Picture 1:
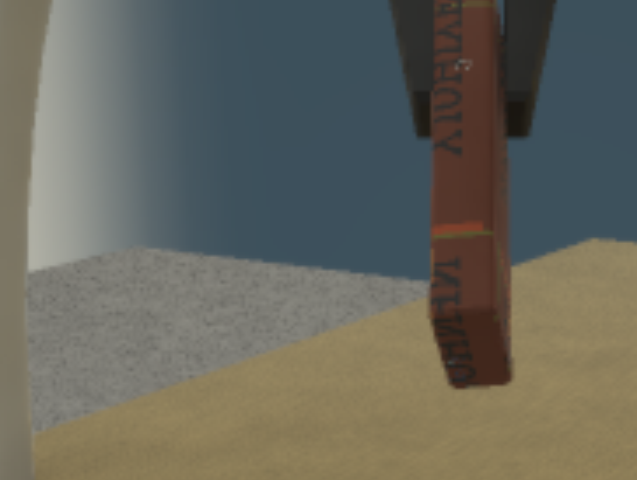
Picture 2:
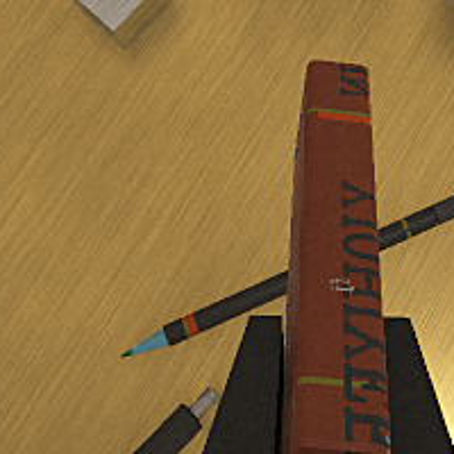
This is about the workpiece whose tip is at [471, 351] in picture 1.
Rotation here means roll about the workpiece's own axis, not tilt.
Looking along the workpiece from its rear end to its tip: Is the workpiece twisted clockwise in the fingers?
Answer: Yes
